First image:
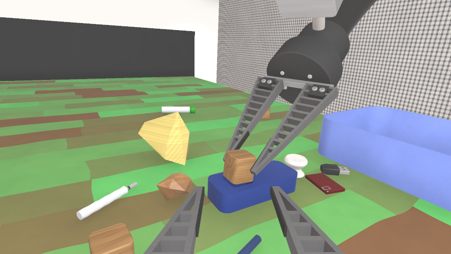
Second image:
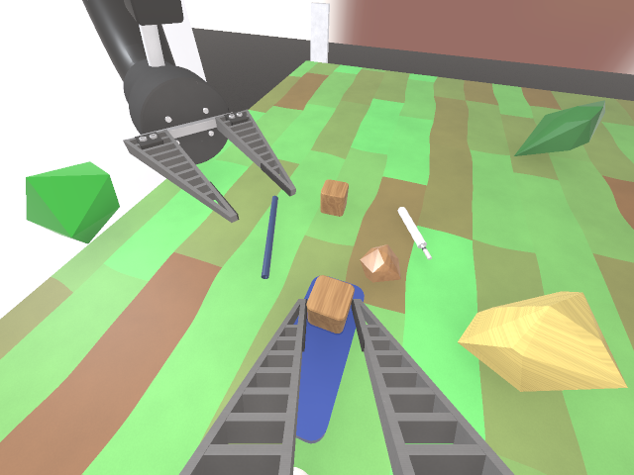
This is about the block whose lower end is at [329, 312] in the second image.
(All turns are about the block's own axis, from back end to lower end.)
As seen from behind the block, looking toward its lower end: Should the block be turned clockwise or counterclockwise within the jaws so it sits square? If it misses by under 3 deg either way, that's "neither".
Counterclockwise
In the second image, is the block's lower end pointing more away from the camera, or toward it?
Away
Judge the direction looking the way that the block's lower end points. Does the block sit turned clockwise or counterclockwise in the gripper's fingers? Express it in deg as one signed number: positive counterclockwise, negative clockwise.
-21
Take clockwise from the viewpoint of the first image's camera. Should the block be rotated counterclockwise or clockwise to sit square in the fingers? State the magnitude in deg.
Counterclockwise, 21 deg
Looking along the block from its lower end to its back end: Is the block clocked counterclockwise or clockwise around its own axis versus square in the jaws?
Counterclockwise
